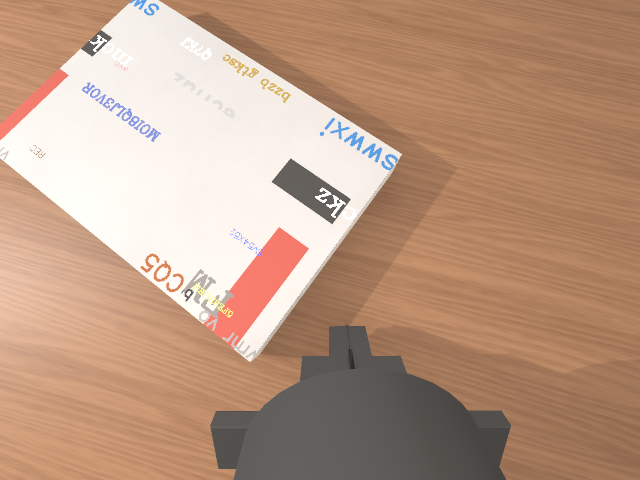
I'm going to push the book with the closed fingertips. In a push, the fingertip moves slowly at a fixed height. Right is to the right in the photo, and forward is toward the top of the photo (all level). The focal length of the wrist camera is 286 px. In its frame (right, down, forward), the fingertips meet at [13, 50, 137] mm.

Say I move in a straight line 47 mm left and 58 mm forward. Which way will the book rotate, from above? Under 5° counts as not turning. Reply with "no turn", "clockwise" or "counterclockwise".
no turn

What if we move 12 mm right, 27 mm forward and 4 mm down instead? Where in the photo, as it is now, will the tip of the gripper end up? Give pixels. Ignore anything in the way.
[368, 286]

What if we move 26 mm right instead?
[401, 343]

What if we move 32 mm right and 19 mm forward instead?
[410, 302]
